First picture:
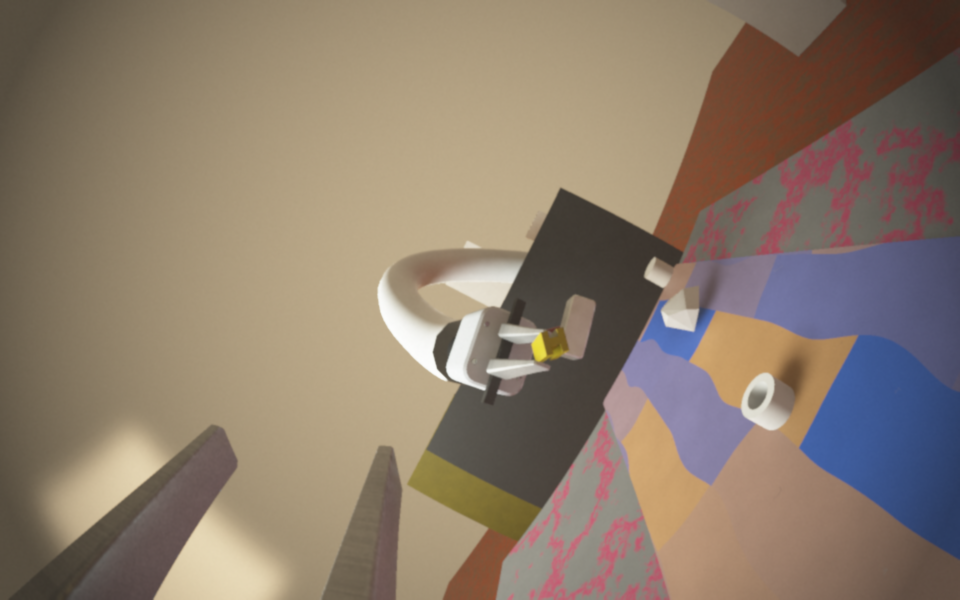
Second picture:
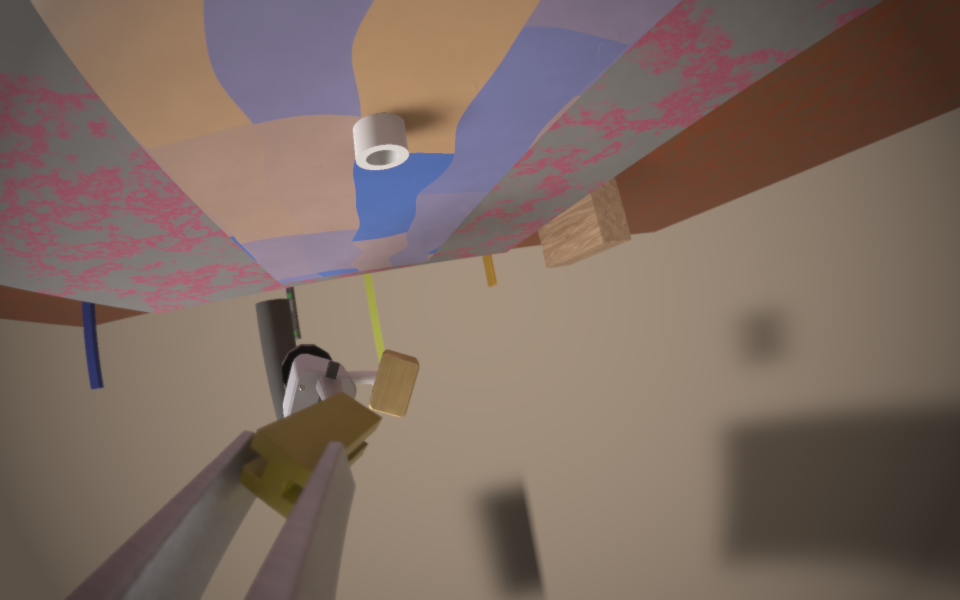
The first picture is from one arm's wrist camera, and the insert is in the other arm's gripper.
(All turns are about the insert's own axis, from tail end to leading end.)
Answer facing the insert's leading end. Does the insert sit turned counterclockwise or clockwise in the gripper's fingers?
Counterclockwise
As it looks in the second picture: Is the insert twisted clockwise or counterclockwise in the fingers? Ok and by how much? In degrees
Clockwise, 31 degrees
